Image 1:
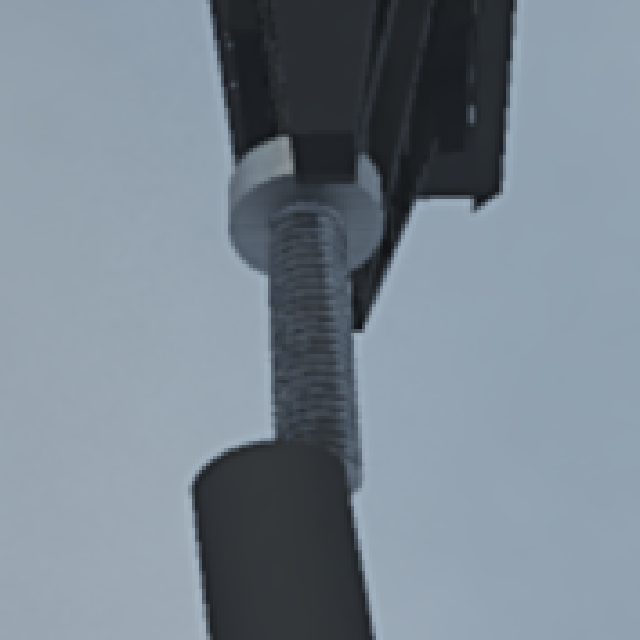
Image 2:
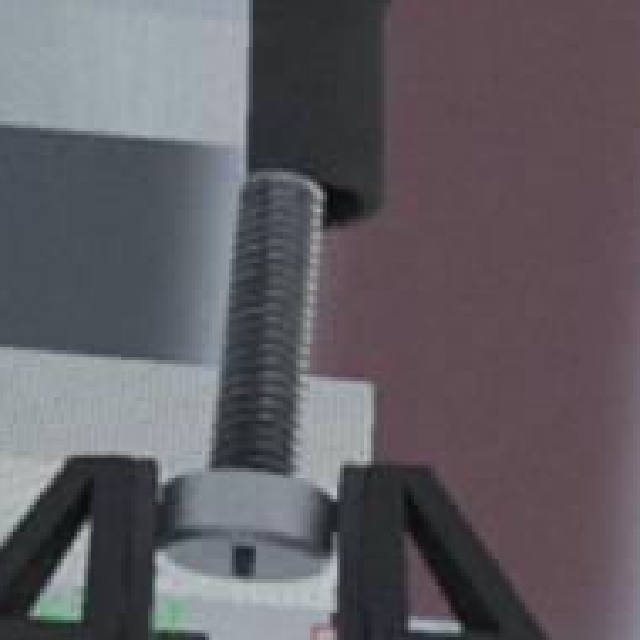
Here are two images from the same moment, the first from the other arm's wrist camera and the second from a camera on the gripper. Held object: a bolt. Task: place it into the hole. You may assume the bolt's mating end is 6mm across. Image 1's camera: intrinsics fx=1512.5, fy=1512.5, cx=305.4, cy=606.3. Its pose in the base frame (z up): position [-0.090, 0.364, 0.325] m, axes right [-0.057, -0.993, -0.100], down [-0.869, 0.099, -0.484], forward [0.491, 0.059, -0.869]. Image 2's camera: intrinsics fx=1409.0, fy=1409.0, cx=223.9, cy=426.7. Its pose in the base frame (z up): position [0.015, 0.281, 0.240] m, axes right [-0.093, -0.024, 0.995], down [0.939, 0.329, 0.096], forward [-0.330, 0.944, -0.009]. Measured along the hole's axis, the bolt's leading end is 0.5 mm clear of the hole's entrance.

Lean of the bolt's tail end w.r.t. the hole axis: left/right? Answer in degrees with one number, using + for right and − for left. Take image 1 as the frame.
5
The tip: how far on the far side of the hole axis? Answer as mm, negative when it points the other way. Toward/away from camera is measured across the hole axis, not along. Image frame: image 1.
2
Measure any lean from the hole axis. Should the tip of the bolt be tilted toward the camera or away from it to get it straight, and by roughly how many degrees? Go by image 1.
Away from the camera, 4°
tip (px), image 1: (319, 483)
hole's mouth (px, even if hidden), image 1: (268, 478)
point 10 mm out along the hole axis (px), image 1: (250, 351)
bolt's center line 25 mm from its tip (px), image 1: (304, 205)
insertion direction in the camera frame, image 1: [0.13, 0.89, -0.43]
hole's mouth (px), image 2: (314, 205)
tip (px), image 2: (281, 191)
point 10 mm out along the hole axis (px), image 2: (313, 336)
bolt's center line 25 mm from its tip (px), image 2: (246, 533)
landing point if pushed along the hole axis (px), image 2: (281, 185)
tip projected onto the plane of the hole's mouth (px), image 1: (320, 489)
